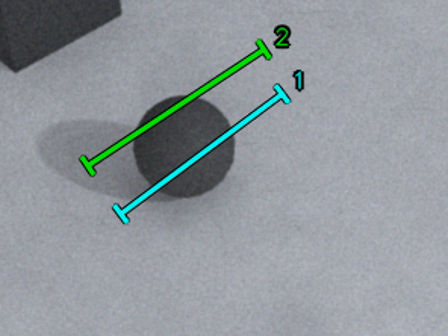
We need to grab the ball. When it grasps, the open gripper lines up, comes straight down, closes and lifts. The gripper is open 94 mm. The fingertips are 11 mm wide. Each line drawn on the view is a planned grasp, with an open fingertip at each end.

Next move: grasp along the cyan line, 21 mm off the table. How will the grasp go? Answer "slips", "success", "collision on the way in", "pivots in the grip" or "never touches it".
success
